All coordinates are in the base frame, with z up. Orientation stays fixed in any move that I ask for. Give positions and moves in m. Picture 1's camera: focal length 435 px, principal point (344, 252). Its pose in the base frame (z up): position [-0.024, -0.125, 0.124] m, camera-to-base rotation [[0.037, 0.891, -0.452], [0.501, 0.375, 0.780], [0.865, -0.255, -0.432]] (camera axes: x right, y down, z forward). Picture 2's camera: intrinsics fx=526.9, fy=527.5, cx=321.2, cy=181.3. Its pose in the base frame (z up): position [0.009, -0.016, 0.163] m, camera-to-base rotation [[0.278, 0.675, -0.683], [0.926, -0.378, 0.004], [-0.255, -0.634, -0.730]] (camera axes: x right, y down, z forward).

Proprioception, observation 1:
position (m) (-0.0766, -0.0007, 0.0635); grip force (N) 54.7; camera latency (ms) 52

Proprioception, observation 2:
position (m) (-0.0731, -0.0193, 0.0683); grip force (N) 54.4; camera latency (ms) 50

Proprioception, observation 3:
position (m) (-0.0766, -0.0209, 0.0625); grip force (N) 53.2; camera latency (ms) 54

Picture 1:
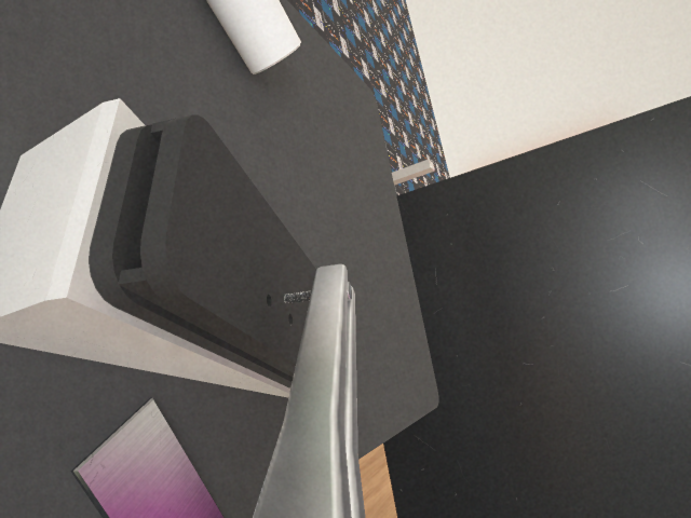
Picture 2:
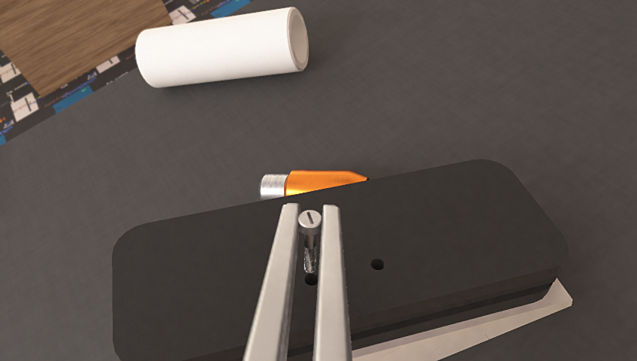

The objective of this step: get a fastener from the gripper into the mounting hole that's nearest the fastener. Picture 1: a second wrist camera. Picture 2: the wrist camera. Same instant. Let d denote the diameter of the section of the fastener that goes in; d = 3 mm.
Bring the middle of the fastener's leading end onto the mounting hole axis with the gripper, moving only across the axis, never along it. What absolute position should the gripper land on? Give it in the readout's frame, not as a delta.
(-0.0769, -0.0204, 0.0623)
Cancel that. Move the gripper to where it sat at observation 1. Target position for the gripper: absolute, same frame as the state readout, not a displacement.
(-0.0766, -0.0007, 0.0635)
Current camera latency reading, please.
54 ms
